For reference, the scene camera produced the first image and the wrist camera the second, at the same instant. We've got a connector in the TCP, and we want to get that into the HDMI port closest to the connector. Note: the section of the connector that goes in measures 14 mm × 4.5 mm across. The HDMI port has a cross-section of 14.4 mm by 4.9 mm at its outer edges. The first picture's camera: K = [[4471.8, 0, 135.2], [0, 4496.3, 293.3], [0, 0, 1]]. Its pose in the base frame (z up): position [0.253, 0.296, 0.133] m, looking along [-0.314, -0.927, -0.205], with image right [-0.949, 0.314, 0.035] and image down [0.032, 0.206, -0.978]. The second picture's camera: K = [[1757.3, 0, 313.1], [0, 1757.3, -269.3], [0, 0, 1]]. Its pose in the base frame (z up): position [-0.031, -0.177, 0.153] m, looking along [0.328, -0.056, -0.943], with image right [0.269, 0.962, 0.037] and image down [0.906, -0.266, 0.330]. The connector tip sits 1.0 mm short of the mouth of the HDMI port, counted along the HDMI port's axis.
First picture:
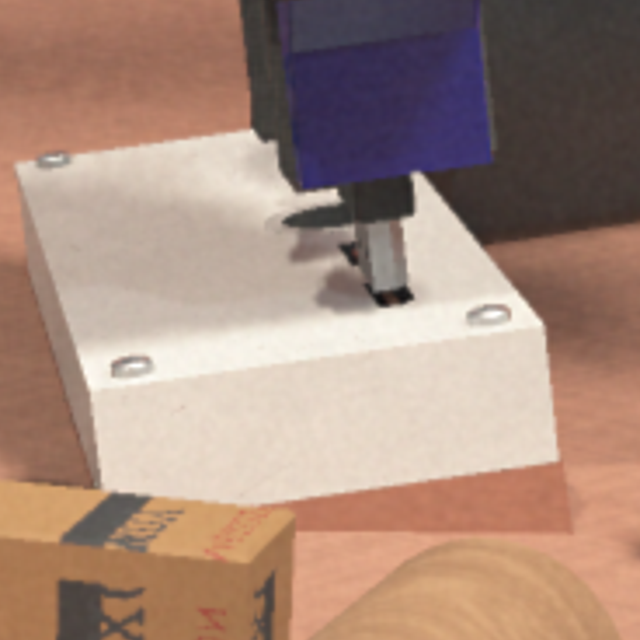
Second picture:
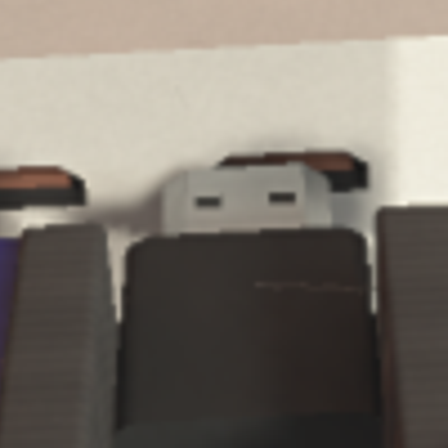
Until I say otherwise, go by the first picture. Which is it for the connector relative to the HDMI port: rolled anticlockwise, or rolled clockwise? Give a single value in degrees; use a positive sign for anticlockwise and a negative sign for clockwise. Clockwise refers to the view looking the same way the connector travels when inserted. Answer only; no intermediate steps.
0

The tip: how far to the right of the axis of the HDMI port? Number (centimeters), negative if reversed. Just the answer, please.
0.0

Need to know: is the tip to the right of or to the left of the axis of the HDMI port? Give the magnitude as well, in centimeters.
0.0 cm

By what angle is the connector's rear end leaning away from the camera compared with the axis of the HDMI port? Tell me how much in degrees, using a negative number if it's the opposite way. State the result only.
0

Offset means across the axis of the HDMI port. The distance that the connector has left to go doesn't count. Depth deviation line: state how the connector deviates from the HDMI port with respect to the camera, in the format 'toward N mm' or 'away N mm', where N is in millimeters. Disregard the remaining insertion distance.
away 3 mm
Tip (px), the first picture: (385, 278)
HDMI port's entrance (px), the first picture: (390, 293)
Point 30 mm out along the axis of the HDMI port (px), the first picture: (362, 49)
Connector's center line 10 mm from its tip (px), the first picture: (375, 198)
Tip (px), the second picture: (246, 184)
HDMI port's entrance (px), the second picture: (287, 173)
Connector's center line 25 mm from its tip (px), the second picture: (249, 424)
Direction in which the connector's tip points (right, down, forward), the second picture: [-0.04, -0.48, 0.88]
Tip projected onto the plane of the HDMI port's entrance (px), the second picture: (246, 176)
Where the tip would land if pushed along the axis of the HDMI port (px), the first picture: (386, 287)

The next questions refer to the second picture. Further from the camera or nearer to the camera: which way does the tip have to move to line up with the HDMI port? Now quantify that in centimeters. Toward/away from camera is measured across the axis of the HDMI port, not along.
0.0 cm
